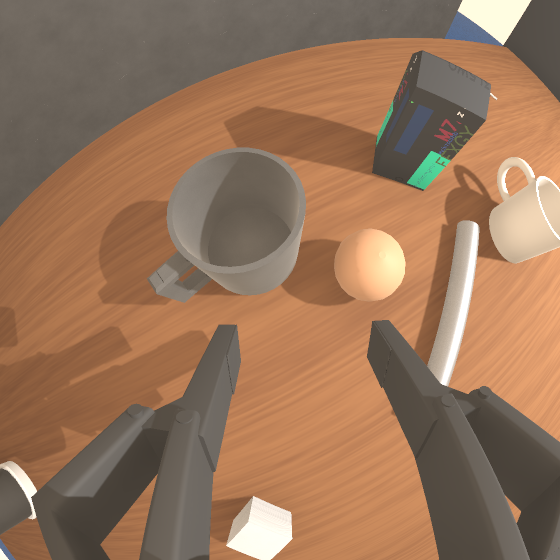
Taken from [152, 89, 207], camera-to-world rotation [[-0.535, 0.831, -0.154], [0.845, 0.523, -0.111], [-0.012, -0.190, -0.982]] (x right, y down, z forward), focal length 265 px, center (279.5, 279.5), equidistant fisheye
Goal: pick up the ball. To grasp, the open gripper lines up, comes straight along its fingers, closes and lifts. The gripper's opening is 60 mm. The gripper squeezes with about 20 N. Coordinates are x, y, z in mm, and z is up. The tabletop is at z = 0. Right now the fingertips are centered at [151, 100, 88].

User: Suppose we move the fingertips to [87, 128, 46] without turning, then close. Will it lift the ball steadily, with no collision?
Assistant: No

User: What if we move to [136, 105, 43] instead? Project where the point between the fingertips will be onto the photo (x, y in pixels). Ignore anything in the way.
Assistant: [318, 322]

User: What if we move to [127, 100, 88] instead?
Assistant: [332, 298]

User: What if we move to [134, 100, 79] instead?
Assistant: [322, 311]

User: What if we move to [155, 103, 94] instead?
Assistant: [308, 355]
